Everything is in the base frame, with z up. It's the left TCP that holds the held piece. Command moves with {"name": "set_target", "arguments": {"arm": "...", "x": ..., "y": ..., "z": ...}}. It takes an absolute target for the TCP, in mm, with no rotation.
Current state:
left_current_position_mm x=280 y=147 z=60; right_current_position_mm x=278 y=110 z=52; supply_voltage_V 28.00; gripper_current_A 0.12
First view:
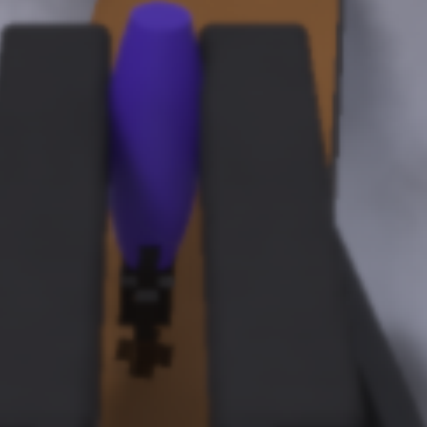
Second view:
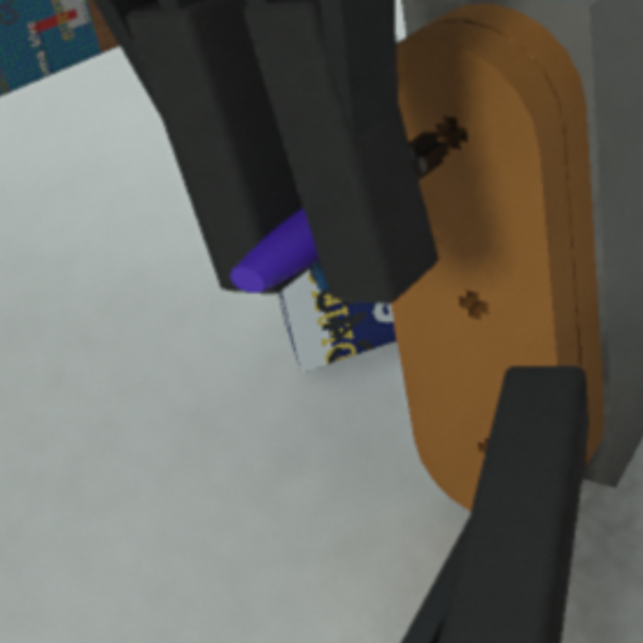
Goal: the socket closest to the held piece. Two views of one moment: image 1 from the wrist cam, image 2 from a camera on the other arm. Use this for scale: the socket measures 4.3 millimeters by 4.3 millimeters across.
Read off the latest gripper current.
0.12 A
